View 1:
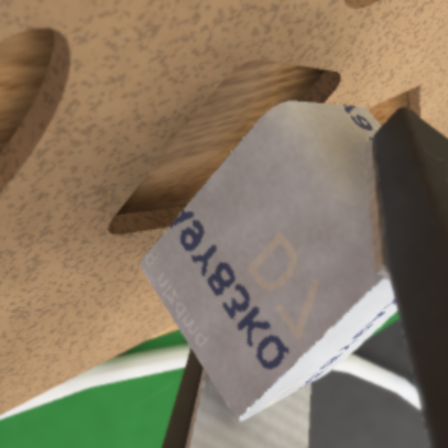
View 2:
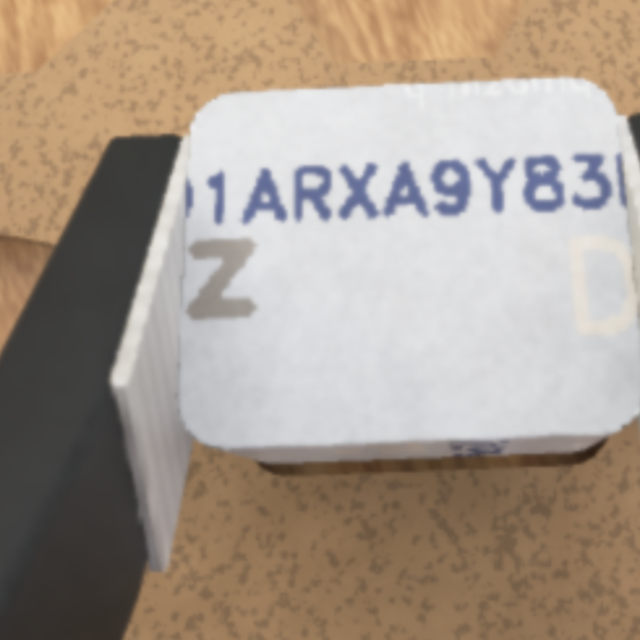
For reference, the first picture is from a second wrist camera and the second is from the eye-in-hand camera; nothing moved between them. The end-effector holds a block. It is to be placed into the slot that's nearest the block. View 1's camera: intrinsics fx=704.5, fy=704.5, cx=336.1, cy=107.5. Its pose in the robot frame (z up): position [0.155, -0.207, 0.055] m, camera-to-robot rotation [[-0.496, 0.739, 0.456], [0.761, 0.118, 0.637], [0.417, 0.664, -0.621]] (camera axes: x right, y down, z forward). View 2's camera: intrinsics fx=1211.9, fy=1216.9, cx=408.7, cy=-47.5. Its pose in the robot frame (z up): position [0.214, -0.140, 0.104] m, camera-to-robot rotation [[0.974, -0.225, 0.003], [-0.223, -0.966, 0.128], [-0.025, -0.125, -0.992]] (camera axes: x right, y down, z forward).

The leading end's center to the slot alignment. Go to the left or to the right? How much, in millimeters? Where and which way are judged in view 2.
0.3 mm right
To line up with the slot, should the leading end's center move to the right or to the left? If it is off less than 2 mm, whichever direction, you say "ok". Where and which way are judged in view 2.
ok
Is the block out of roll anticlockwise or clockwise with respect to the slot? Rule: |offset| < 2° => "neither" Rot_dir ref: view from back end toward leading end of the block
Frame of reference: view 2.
neither
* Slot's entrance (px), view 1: (230,151)
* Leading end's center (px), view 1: (258,184)
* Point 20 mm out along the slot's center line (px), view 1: (319,271)
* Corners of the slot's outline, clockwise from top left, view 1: (241,56), (349,73), (223,218), (96,238)
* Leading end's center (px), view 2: (417,305)
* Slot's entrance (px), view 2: (423,317)
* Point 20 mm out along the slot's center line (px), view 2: (415,275)
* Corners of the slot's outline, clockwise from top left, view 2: (248,184), (588,170), (617,464), (241,478)
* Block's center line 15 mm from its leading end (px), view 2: (410,271)
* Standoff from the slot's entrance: 6.2 mm
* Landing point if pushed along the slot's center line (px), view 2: (419,316)
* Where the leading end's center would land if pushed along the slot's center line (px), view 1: (232,149)
